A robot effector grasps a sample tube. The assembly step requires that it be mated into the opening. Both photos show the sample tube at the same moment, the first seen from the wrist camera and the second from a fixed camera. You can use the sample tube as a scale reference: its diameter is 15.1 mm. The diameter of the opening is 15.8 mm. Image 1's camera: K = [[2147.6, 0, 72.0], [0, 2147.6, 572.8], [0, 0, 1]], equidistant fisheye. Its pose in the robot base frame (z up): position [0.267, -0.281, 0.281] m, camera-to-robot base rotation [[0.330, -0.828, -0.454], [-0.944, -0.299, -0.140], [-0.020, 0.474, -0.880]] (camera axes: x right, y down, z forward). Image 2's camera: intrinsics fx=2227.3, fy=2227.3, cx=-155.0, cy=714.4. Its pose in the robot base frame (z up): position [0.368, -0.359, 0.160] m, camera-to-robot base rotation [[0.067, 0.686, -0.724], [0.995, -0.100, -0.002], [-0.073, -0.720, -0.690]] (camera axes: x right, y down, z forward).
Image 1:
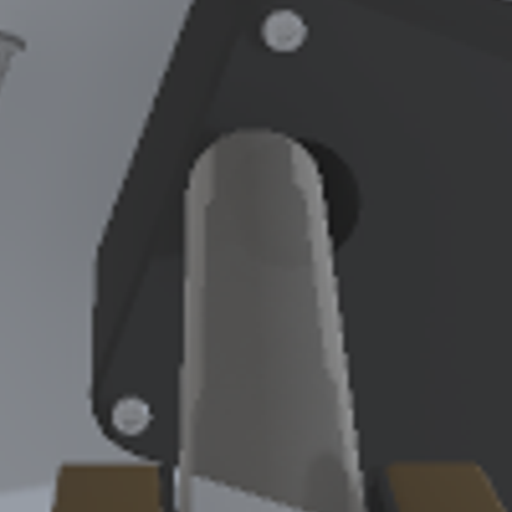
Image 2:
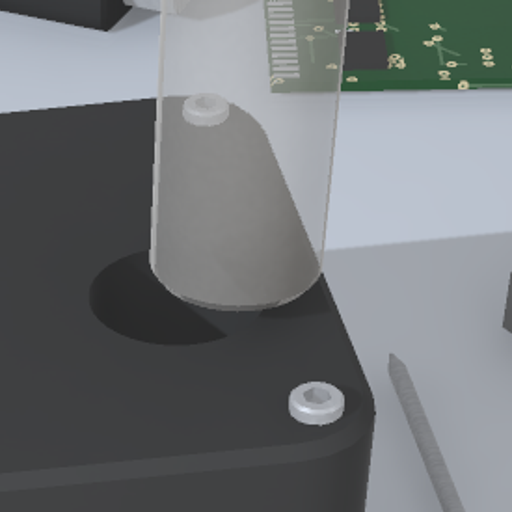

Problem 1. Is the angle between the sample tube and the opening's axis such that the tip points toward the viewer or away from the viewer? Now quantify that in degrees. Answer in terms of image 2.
3° toward

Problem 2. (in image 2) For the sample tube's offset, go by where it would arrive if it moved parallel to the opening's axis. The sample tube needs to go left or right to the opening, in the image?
Left
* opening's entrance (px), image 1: [292, 203]
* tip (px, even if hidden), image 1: [254, 189]
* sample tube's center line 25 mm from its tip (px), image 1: [259, 273]
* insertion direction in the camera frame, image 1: [0.02, -0.47, 0.88]
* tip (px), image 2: [235, 271]
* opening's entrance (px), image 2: [176, 295]
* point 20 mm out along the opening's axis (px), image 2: [183, 91]
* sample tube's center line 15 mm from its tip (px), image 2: [246, 114]
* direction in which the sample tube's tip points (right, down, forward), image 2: [0.05, 0.75, 0.66]
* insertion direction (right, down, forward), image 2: [0.07, 0.72, 0.69]
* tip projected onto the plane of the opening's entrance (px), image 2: [234, 293]
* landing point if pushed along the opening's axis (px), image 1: [253, 183]
